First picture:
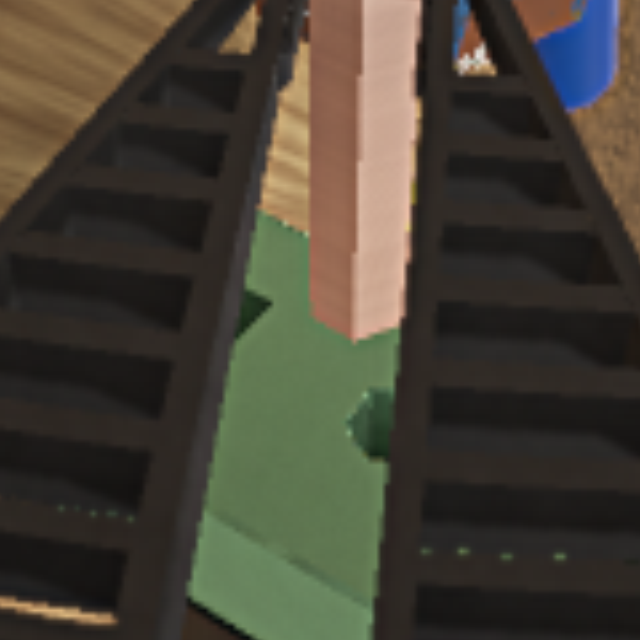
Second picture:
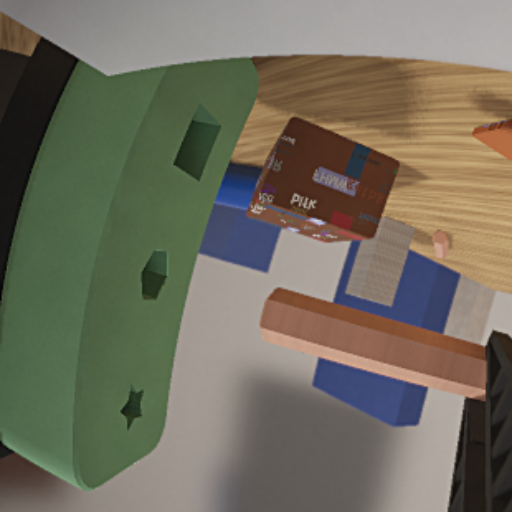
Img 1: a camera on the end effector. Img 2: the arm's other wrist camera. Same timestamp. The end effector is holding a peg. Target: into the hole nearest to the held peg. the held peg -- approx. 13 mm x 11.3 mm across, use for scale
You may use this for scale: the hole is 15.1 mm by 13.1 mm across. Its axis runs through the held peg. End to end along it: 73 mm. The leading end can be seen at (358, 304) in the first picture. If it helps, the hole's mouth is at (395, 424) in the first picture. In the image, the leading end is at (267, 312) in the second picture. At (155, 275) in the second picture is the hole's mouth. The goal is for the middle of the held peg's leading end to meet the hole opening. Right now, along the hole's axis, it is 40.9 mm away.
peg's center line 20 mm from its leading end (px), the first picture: (361, 196)
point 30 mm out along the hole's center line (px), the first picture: (403, 301)
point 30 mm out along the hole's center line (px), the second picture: (243, 302)
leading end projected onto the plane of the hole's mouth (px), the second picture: (134, 271)
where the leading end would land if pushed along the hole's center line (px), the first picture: (353, 475)

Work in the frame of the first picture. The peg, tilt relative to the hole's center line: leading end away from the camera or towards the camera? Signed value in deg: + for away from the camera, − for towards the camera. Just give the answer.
0

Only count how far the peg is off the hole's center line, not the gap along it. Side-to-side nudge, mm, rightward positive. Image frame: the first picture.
5.9 mm

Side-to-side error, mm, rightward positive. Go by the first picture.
-5.9 mm

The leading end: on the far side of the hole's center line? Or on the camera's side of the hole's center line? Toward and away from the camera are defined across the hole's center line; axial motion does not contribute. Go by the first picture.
camera's side

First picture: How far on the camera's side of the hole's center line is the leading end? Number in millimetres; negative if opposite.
9.6
